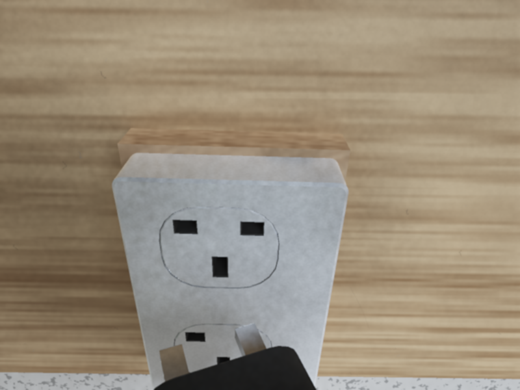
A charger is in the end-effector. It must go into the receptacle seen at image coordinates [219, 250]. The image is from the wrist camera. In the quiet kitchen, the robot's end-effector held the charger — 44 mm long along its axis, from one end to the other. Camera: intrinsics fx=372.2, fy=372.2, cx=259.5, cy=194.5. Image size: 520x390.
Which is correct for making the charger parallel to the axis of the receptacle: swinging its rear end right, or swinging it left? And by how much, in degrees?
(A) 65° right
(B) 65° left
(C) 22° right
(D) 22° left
D

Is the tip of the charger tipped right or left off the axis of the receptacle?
left

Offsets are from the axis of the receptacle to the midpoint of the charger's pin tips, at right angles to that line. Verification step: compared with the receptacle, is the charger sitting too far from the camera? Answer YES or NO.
YES

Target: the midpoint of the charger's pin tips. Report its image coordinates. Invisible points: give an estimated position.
(209, 359)

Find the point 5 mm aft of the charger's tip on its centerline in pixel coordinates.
(213, 374)

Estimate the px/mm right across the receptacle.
2.9

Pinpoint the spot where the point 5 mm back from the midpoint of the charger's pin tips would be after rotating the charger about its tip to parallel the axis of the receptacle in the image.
(207, 374)

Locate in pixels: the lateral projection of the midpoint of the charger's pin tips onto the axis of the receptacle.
(209, 313)

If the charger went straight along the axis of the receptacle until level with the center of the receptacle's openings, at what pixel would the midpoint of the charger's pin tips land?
(218, 293)
